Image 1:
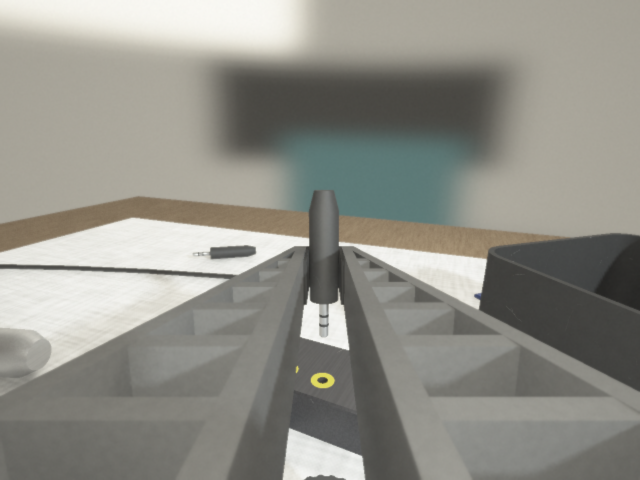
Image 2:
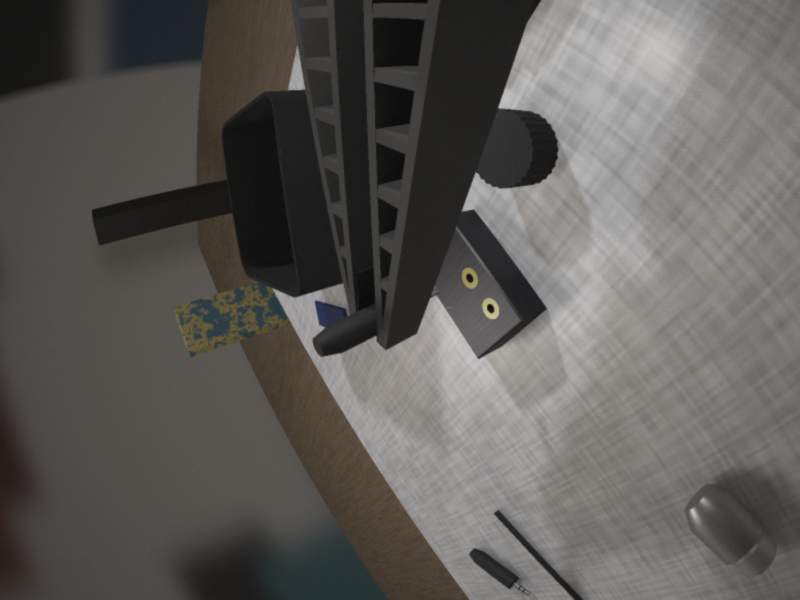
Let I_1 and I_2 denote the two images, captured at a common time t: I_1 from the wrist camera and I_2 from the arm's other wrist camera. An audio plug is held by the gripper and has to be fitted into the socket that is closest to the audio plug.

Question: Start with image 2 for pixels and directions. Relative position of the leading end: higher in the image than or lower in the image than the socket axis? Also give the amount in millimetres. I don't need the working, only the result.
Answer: 0.1 mm lower
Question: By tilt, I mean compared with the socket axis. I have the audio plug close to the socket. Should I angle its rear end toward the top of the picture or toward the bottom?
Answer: Top
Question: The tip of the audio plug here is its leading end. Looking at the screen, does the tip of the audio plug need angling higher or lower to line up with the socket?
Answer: Lower
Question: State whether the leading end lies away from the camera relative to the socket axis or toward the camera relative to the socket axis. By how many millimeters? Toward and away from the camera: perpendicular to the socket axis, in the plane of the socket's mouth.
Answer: 0.1 mm away
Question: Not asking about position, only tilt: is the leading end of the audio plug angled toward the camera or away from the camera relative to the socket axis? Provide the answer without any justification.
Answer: Toward
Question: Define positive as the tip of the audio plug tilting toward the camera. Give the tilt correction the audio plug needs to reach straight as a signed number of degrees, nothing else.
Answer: -3
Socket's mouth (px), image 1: (322, 380)
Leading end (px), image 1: (323, 336)
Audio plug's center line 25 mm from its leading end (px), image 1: (323, 269)
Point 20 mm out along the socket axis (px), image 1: (324, 333)
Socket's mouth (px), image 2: (469, 278)
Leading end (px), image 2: (436, 290)
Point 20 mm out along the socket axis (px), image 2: (434, 290)
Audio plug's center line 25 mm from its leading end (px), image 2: (384, 315)
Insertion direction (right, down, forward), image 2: [0.78, -0.27, 0.56]
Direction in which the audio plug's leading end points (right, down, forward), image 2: [0.77, -0.37, 0.52]
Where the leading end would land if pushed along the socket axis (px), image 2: (469, 278)
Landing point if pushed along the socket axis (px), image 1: (322, 380)
